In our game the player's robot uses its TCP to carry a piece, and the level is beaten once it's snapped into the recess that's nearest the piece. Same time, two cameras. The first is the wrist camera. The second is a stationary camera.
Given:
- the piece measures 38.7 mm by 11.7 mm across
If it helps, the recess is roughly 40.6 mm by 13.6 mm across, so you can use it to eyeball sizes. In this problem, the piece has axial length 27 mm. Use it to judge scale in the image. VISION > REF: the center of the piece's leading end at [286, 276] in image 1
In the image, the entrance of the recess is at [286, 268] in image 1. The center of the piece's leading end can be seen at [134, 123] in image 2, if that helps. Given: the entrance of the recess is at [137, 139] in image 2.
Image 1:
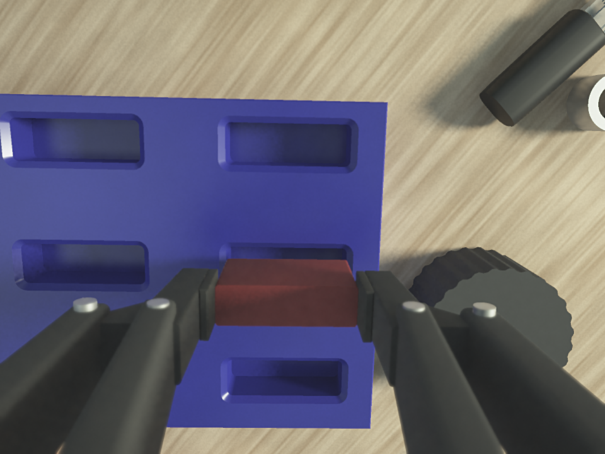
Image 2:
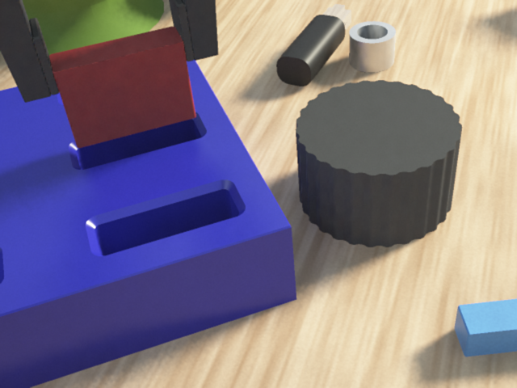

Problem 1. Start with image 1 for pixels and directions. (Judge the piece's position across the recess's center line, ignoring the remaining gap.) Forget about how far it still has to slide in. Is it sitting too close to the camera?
No

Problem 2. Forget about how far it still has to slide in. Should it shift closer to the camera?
Yes

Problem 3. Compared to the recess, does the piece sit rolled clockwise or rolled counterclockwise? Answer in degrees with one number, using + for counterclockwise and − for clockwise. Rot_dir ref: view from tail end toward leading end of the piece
0
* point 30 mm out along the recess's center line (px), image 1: [285, 299]
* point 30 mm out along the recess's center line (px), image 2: [117, 58]
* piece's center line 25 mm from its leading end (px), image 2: [117, 54]
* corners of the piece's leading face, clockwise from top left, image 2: [72, 129], [187, 99], [196, 117], [77, 148]
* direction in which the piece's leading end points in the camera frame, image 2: [0.08, 0.76, 0.65]
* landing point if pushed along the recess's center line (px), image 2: [138, 139]
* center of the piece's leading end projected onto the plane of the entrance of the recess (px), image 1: [286, 270]
